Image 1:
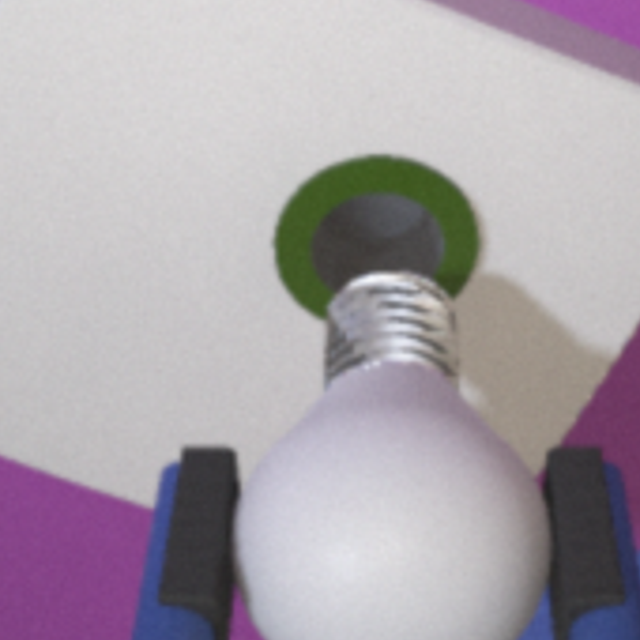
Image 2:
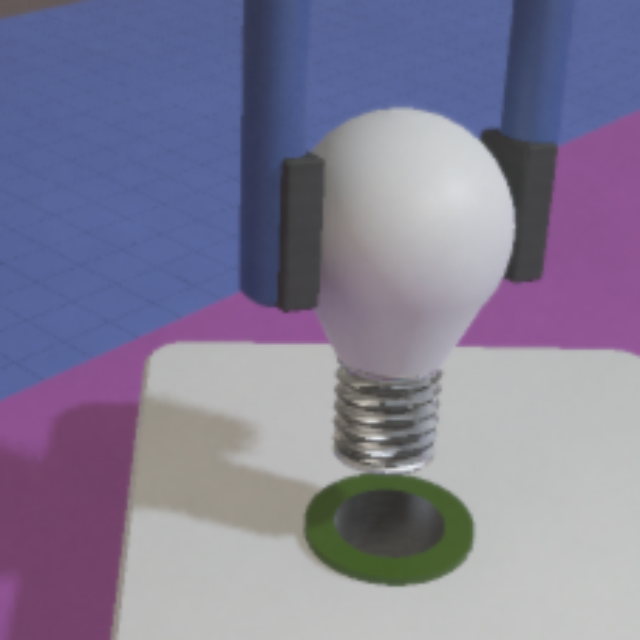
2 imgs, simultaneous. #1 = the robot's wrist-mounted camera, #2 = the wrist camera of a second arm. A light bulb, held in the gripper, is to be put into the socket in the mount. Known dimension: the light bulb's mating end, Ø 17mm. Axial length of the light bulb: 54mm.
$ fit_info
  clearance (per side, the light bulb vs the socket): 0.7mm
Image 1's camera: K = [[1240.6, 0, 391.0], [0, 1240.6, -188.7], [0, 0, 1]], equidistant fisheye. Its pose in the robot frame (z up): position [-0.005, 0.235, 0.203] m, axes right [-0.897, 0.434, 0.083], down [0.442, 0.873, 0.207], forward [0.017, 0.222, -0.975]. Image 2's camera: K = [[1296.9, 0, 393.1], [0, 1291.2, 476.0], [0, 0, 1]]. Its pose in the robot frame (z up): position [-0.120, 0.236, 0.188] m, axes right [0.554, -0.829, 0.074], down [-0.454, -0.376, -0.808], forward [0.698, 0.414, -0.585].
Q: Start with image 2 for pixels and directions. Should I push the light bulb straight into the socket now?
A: Not yet. Tilt the light bulb's back end 10° nearer to the camera, pivoting on its leading end. Shift the light bulb 2.0 mm to the right and 1.5 mm nearer to the camera. Then slide it straight in.
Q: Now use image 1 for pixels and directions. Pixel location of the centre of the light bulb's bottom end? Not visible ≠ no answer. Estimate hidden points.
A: (391, 315)
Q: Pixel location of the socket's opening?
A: (377, 250)
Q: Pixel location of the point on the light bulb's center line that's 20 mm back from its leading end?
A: (391, 429)
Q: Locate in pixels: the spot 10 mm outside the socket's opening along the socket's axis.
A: (382, 290)
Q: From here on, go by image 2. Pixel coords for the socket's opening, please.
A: (389, 522)
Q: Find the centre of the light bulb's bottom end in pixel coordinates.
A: (383, 454)
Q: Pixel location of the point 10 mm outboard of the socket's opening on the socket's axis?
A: (394, 473)
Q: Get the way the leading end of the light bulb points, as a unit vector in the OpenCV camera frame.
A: [-0.07, 0.90, 0.44]
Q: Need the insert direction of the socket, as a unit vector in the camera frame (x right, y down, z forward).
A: [-0.07, 0.81, 0.58]
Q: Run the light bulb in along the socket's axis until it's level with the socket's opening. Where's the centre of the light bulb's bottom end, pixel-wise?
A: (378, 515)
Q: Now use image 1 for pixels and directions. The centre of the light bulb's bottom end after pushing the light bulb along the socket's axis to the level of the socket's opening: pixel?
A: (383, 263)
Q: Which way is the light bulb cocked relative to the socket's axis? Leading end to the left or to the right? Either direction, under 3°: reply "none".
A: right
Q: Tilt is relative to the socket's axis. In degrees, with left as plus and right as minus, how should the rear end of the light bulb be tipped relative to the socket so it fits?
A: -6°
